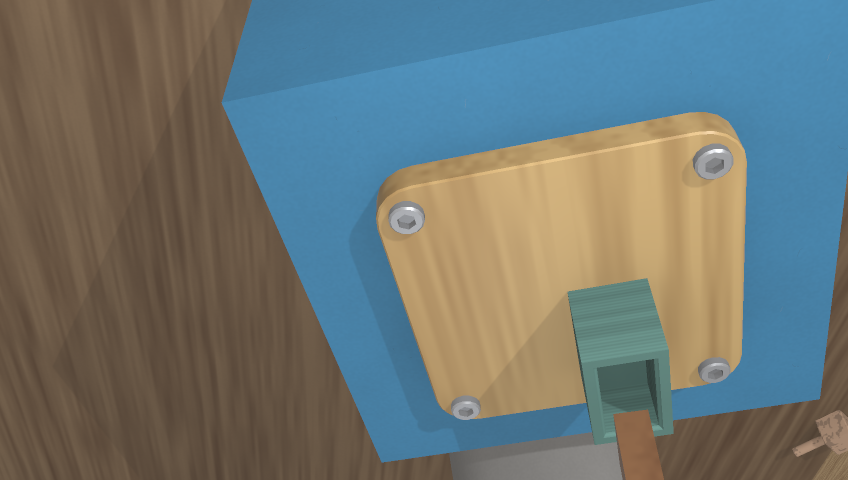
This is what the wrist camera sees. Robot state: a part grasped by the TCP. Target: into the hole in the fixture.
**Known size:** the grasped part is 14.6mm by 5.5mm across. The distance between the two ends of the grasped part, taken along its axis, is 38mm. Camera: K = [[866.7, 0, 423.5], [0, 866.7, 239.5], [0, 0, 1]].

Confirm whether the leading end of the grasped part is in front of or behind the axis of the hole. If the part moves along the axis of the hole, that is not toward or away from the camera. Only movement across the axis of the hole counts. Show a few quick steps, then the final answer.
Tip at (633, 437), hole at (629, 400)
Gap along the axis ≈ 6.8 mm
Pushed straight in, it lands at (625, 404)
Its miss has a component of 3.8 px away from the viewer
Scale that way ≈ 3.58 px/mm
Offset = 3.8 / 3.58 = 1.1 mm
=> behind

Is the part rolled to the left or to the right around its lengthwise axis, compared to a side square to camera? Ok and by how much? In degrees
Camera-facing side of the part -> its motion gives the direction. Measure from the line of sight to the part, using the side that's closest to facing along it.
right, 3 degrees

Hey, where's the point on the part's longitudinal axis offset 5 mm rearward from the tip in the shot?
(638, 463)

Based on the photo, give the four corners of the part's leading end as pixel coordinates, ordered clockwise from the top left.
(613, 413), (648, 409), (652, 460), (619, 464)

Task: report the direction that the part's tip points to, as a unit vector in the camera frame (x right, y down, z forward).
[0.00, -0.67, 0.74]

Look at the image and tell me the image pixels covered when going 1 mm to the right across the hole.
6.0

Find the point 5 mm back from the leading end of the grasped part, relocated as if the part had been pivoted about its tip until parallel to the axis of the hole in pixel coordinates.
(639, 463)

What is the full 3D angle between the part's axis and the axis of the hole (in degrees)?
2 degrees
